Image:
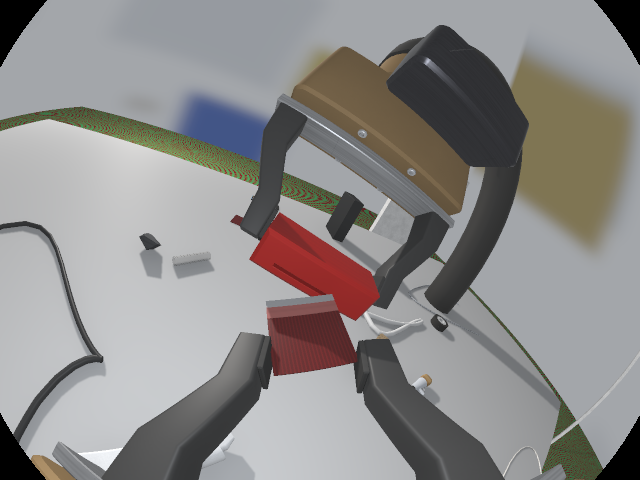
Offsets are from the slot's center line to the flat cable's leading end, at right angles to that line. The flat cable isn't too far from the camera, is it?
Yes, it is.

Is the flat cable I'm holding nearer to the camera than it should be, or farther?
It's farther than it should be.

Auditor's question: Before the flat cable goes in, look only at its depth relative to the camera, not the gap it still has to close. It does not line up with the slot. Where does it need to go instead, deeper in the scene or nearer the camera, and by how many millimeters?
Nearer the camera, 5.0 mm

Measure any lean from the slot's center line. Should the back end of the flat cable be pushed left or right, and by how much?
Left, 16°

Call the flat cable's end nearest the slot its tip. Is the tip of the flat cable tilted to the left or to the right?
The tip is tilted to the left.

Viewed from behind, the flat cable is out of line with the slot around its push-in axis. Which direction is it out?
Counterclockwise

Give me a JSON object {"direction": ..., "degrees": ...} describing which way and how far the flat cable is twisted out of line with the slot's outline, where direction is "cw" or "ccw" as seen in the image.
{"direction": "ccw", "degrees": 32}

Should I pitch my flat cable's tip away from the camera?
Yes.
